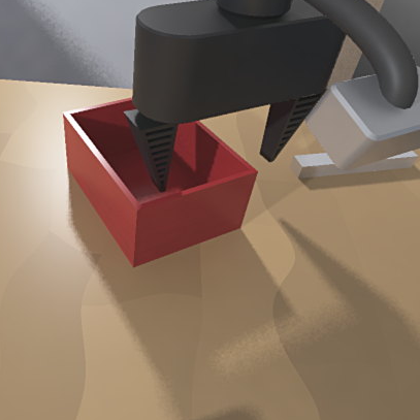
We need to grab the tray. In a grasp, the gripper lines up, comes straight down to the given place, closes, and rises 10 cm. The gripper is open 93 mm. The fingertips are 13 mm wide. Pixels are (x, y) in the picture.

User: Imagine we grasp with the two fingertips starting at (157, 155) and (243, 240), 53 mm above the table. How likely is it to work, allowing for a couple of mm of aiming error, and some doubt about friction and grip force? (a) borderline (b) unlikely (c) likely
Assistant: a
